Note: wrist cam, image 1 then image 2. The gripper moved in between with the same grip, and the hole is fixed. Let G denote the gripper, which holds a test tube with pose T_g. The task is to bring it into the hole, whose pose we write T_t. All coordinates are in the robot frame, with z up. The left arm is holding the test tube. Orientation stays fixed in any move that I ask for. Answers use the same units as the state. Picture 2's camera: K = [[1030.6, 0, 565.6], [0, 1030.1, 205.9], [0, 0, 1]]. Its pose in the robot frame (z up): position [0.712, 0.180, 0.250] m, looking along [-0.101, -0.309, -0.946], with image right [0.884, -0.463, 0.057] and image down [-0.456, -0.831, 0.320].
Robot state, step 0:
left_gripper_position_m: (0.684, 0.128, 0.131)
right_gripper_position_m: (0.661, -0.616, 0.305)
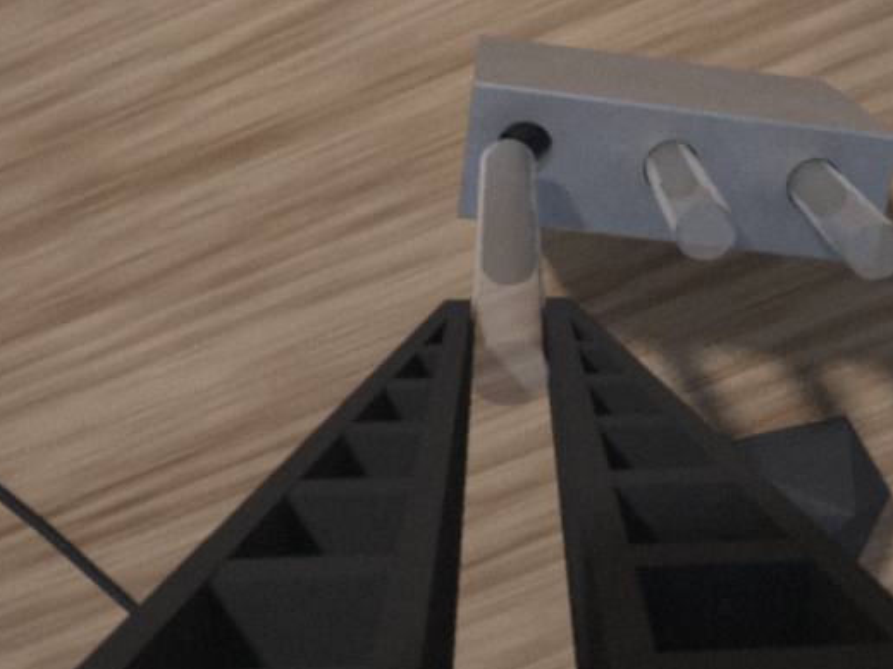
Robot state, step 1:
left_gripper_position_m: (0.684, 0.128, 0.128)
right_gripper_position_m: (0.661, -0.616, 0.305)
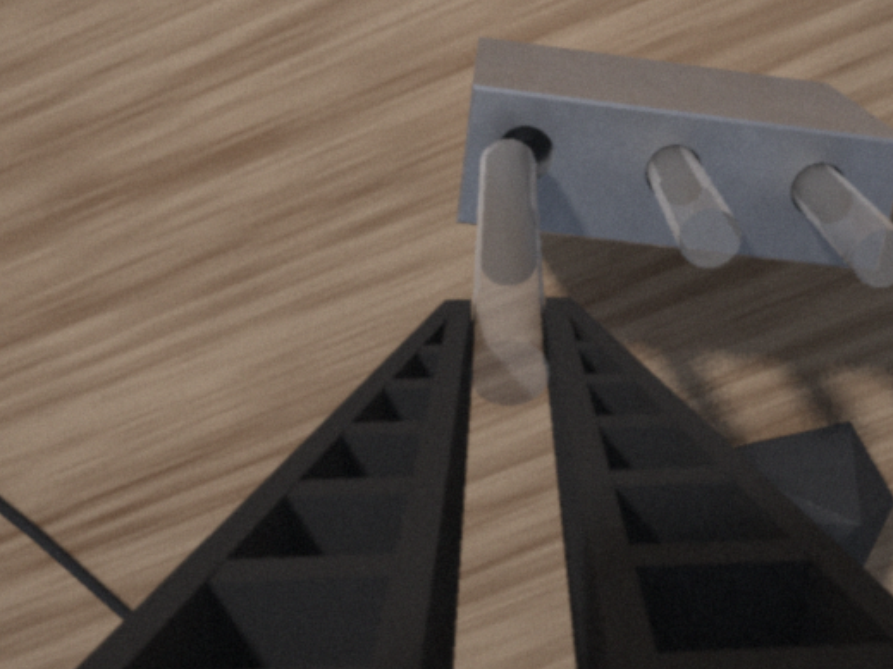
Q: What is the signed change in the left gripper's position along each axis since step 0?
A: (0.000, 0.000, -0.003)
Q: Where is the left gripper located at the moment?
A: (0.684, 0.128, 0.128)
